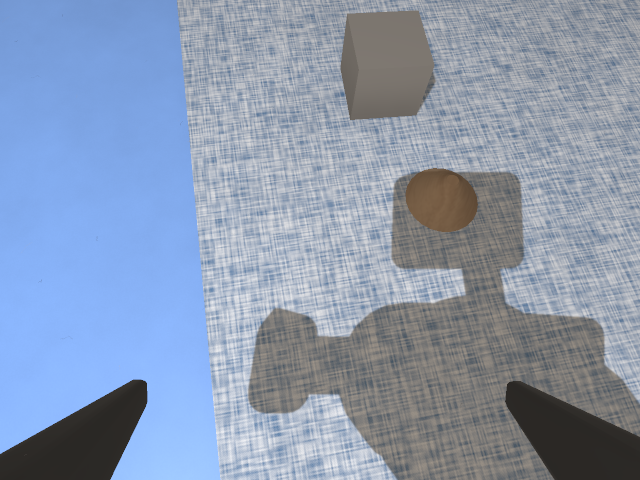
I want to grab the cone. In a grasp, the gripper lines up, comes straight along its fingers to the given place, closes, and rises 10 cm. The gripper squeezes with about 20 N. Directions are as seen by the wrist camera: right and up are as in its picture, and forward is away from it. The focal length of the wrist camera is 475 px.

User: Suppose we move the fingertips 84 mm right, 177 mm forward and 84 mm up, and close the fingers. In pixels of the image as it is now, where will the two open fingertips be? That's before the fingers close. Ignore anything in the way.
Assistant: (379, 172) and (528, 176)

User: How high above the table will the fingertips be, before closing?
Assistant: 20 mm

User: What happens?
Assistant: It slips out of the fingers as they lift.

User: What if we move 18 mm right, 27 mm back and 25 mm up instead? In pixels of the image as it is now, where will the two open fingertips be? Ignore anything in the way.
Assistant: (186, 316) and (633, 320)
